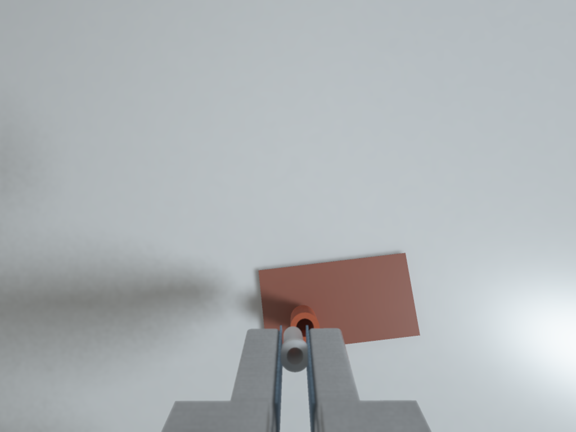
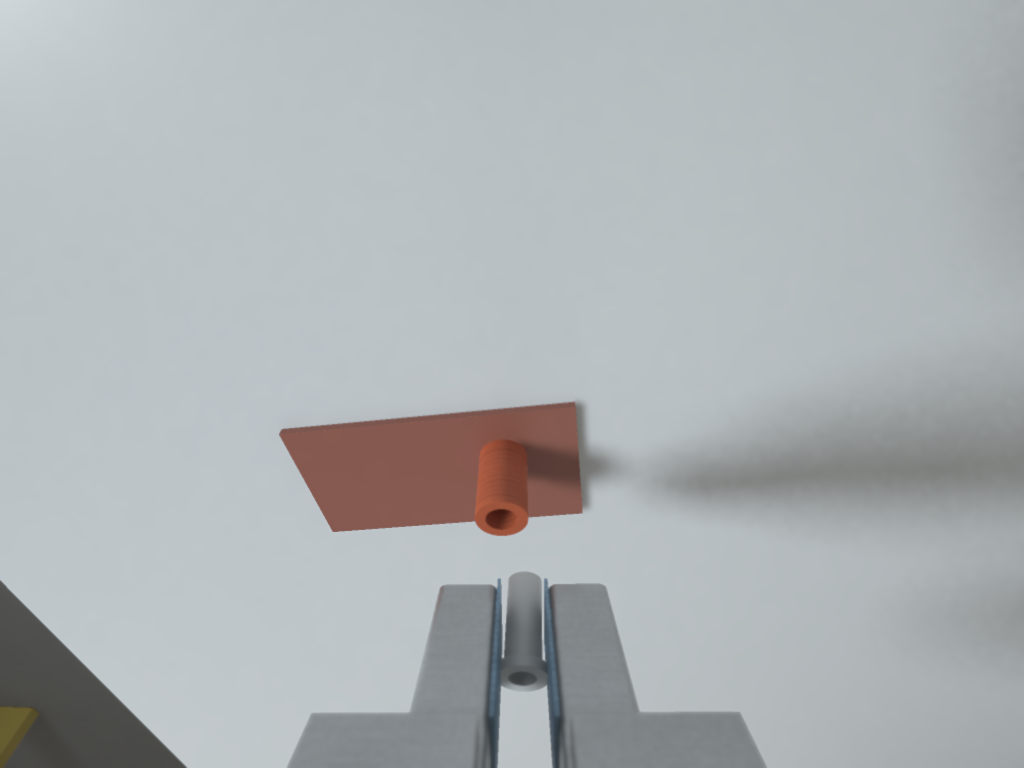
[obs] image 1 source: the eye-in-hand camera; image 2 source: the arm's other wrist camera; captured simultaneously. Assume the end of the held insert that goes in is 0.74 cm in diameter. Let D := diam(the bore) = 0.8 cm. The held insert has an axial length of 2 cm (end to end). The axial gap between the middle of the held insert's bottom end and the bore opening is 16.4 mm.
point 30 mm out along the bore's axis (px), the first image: x=308, y=348
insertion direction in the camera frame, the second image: [0.01, -0.61, 0.79]
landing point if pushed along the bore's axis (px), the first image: x=292, y=326
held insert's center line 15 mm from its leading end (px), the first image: x=294, y=349
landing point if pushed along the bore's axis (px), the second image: x=524, y=520

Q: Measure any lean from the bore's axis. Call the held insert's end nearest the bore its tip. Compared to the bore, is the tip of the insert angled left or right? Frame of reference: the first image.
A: Left.
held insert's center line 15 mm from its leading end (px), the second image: x=523, y=649
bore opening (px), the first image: x=305, y=327

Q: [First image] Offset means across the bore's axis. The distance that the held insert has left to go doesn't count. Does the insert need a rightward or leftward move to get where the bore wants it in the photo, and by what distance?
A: Rightward, 5.5 mm

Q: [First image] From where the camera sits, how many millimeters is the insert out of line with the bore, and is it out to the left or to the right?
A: 5.5 mm, to the left
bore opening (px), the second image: x=501, y=519
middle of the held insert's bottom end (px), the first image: x=292, y=336

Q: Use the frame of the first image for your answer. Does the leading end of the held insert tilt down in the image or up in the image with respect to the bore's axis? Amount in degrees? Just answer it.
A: 3° up

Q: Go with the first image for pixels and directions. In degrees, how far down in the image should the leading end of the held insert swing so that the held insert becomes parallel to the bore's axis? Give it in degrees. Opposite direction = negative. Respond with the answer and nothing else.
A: 3
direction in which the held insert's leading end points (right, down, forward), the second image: [0.04, -0.57, 0.82]
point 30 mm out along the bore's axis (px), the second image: x=497, y=643
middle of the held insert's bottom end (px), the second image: x=524, y=581
